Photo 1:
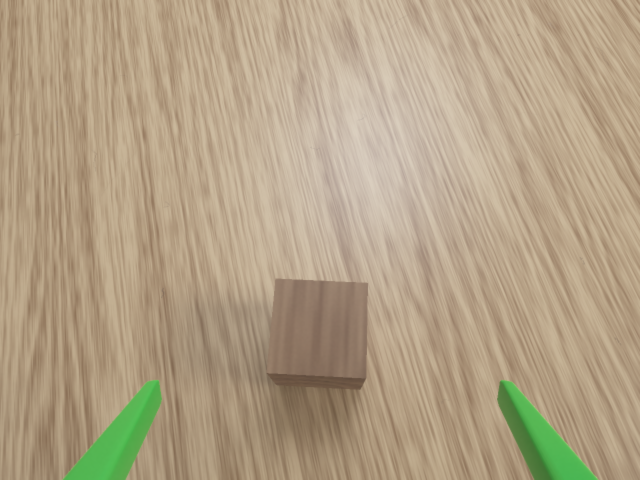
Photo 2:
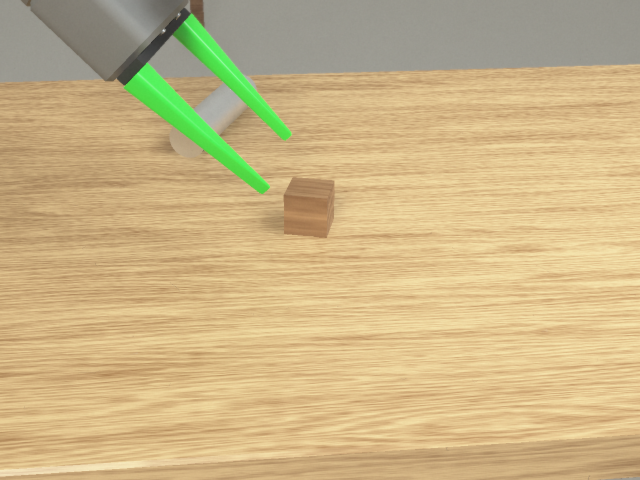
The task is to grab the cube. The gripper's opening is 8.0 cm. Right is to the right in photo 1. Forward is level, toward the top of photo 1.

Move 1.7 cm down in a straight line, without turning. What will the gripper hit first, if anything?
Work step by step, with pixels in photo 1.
Path of the gripper's tip: (328, 390) to (328, 397)
Height above the table: 4.4 cm to 2.8 cm
Nothing is in the way.
Answer: Nothing
